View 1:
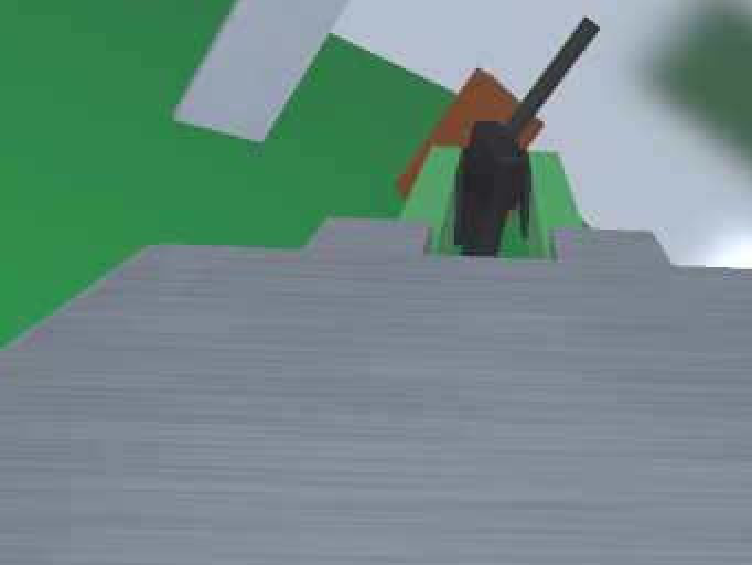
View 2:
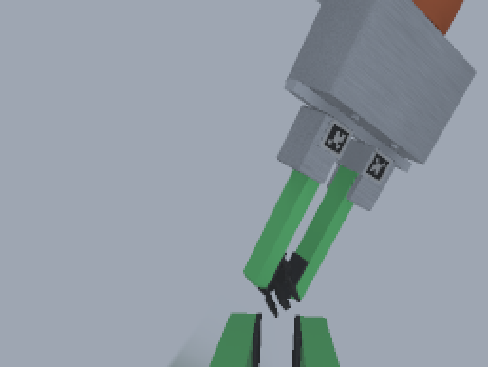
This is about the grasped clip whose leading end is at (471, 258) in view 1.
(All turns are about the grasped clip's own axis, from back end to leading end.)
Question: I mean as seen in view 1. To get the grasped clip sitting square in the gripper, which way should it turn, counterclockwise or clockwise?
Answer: clockwise

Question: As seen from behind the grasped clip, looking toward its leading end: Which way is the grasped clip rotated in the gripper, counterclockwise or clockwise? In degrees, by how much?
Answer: 23° counterclockwise

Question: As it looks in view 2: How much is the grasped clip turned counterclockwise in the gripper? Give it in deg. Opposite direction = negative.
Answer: -23

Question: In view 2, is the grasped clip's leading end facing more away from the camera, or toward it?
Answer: toward

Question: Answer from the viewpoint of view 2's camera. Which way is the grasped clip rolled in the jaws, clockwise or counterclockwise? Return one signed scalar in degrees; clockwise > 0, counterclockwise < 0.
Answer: 23
